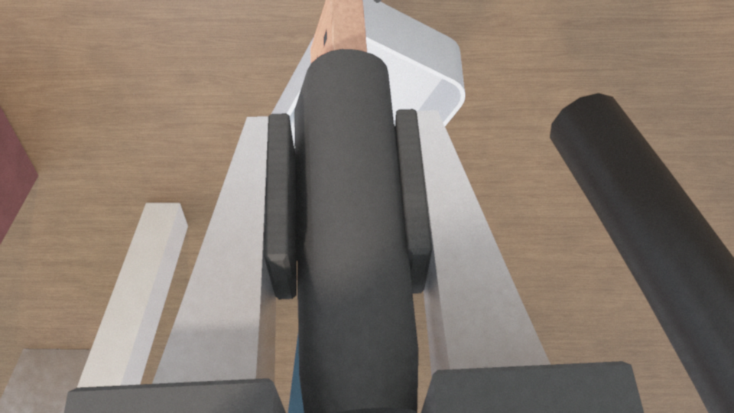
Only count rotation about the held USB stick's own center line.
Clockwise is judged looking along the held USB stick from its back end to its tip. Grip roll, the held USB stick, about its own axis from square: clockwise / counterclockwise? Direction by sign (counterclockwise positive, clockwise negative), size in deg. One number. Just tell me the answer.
-16
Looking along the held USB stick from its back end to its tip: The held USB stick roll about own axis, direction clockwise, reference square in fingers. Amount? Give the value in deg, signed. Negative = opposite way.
+16
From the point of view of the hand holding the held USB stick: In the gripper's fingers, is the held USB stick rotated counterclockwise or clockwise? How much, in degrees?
clockwise, 16°
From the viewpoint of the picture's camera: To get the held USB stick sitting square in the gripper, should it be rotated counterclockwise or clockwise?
counterclockwise
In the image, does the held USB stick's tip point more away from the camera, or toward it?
away
